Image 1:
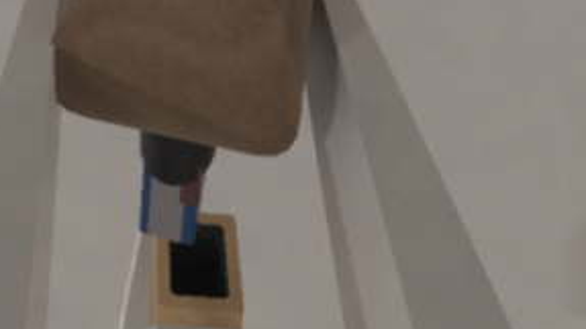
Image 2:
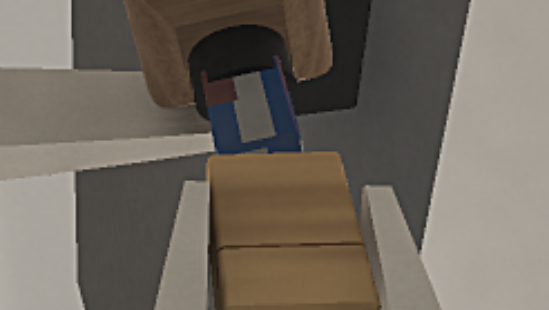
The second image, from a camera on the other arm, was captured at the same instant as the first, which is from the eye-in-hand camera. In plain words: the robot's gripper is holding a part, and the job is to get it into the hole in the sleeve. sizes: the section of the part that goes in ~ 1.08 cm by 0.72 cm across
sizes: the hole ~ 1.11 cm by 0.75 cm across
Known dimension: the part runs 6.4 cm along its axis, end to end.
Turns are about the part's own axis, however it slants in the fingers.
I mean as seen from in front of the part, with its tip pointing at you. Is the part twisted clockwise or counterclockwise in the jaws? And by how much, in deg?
11 degrees counterclockwise
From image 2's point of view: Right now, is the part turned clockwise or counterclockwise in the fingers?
Counterclockwise
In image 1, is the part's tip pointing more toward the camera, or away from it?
Away
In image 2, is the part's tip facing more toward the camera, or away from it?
Toward
